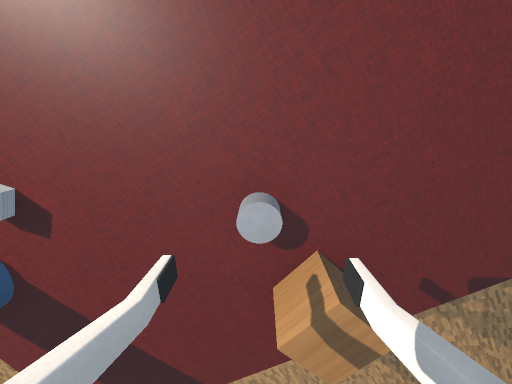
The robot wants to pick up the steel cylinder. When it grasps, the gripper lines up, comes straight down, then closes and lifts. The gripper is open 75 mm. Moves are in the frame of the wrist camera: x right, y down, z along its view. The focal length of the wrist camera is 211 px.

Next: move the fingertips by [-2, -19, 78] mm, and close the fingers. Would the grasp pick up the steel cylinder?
Yes.
